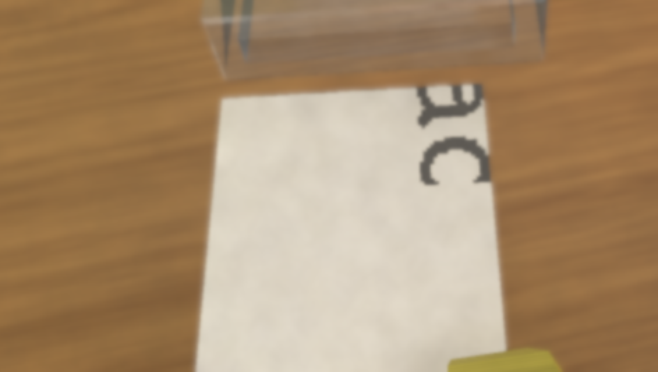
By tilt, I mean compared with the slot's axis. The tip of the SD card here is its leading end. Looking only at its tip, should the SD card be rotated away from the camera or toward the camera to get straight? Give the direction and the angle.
Away from the camera, 6°
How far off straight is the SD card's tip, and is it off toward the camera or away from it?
6°, toward the camera
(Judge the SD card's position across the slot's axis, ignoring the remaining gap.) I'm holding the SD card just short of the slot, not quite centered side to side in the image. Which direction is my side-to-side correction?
Rightward.
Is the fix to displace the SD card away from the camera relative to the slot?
No
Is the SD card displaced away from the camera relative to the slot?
Yes
